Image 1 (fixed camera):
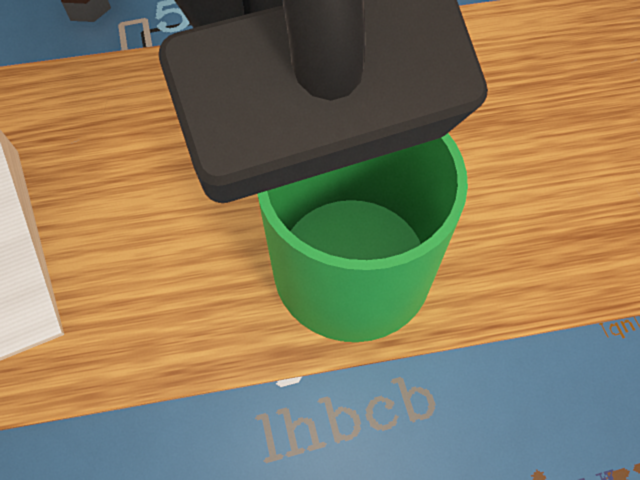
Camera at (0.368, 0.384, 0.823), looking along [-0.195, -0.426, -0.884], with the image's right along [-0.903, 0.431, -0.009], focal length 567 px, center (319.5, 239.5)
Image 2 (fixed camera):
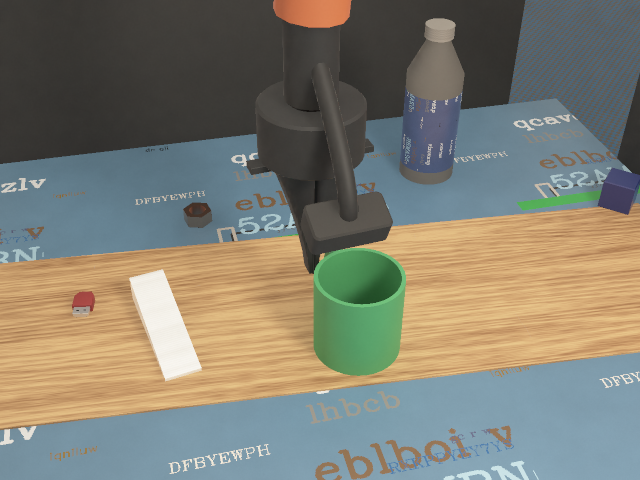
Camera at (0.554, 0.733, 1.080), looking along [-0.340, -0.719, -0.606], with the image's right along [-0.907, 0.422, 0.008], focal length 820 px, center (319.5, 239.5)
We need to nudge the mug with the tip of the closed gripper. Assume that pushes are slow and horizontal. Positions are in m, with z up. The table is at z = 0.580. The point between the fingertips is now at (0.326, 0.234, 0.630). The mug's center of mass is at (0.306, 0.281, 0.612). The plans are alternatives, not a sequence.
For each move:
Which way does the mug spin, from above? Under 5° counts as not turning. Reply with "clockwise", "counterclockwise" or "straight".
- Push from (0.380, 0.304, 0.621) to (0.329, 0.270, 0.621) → clockwise
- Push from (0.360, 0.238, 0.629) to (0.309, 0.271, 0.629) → clockwise
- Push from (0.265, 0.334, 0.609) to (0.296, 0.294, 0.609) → straight
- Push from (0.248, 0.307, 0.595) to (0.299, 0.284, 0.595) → straight
